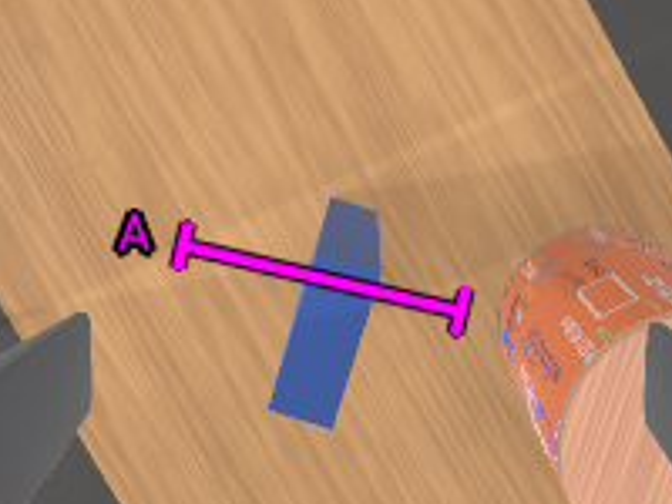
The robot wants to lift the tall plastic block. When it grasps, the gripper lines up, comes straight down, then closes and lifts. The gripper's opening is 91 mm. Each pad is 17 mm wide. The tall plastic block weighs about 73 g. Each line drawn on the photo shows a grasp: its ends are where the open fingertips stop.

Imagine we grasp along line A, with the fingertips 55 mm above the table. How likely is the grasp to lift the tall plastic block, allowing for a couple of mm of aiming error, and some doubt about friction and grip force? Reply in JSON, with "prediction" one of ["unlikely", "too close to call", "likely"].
{"prediction": "likely"}
